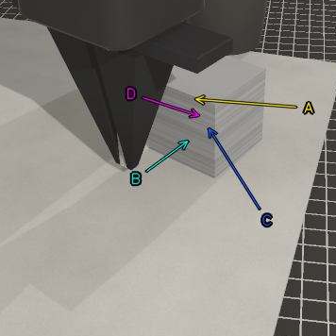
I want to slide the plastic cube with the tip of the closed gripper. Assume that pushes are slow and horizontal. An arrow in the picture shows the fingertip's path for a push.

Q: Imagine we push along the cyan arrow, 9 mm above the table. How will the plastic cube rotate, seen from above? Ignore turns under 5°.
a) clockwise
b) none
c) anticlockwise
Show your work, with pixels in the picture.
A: The push goes from (146, 171) to (187, 141).
In the picture, it goes mostly right.
The center of mass is at (206, 109). Projected to the push's height, it's at (206, 127).
The push's line passes through the center of mass.
Pushing right, through the center of mass, slides it with almost no turn.
Answer: b
